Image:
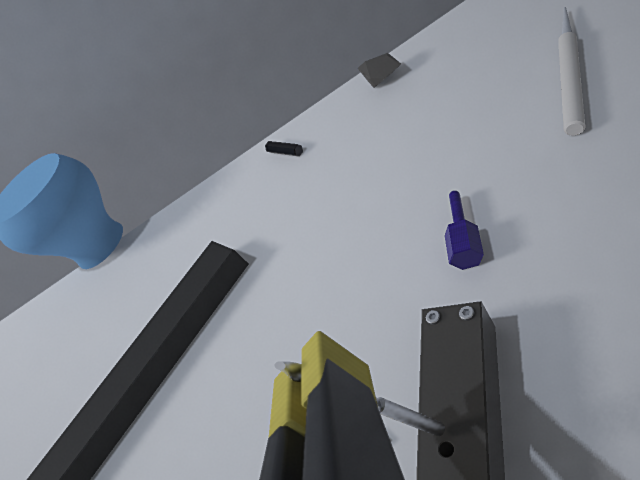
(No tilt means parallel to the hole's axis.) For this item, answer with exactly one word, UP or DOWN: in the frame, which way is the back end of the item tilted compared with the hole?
DOWN
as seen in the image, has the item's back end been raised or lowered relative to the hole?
it's been lowered.
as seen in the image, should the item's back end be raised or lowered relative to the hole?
it should be raised.
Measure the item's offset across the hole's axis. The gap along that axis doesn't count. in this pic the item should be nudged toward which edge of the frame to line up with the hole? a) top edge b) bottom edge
b
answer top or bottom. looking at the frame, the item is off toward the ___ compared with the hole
top
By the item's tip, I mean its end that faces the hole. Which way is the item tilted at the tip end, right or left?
Right
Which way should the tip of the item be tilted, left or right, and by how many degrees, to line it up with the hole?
Left, 16.2 degrees
